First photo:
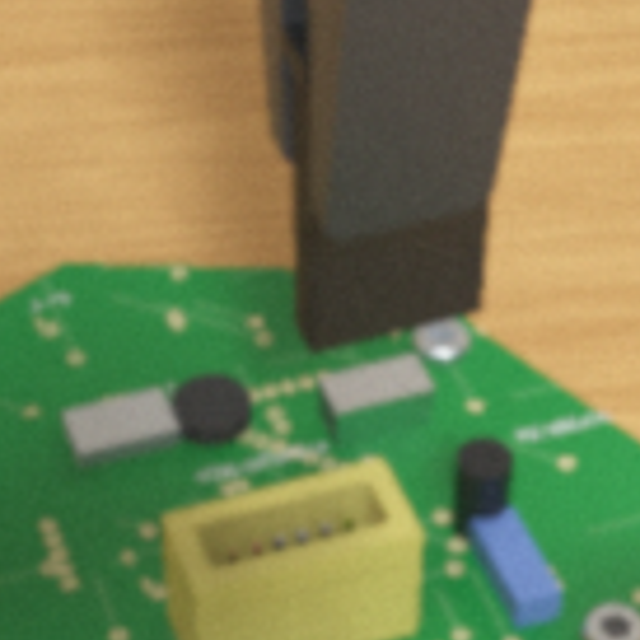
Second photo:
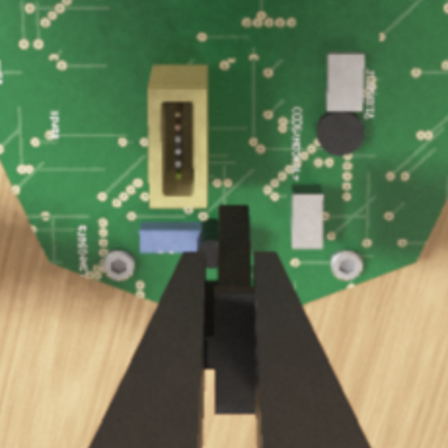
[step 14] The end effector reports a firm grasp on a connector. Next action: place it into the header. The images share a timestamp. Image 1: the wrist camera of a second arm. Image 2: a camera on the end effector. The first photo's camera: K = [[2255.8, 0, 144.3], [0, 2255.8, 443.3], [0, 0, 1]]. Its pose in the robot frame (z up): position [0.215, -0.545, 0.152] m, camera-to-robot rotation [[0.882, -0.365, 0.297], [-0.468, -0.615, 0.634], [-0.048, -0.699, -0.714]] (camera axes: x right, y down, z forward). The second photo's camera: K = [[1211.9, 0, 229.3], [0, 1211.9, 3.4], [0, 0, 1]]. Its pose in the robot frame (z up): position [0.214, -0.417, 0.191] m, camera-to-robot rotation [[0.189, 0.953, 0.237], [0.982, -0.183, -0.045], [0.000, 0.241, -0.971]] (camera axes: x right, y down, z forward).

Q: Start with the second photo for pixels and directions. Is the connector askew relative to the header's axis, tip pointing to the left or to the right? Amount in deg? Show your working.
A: Tip at x=233, y=251
20 mm back along its center line: x=234, y=318
If it were straight, that would be at x=234, y=318
The difference has a component of 0.0 px to the right
At about 7.66 px/mm, that's 0.0 / 7.66 = 0.0 mm
Its back end leans asin(0.0 / 20) = 0° that way
Final answer: 0°
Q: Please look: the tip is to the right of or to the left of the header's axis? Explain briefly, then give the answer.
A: Tip at x=233, y=251, header at x=177, y=149
Gap along the axis ≈ 11.7 mm
Pushed straight in, it lands at x=233, y=218
Its miss has a component of 59.3 px to the right
Scale that way ≈ 6.47 px/mm
Offset = 59.3 / 6.47 = 9.2 mm
Final answer: right
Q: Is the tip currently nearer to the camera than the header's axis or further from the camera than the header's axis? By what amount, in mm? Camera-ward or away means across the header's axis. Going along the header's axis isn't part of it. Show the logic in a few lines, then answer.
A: The second photo: tip at x=233, y=251, header at x=177, y=149
The first photo: tip at x=388, y=318, header at x=291, y=524
Let g be the gap along the axis, d the offset away from the second photo's camera, and s the offset to the right in the second photo
s ≈ 9.2 mm
In the second photo it looks 13.8 mm out along the axis: 0.36 g + 0.93 d - 0.06 s = 13.8
In the first photo it looks 16.7 mm out along the axis: 0.67 g + 0.21 d + 0.71 s = 16.7
Solving: g = 11.8 mm, d = 10.9 mm
Final answer: 10.9 mm further
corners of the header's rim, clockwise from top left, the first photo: x=191, y=526, x=369, y=479, x=391, y=521, x=210, y=570
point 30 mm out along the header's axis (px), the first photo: x=290, y=243
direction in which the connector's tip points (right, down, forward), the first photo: [0.05, 0.70, 0.71]
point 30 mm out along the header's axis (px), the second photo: x=168, y=232
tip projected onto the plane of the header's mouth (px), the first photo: x=384, y=420
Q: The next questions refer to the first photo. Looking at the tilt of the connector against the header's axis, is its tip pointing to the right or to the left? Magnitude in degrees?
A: 0°
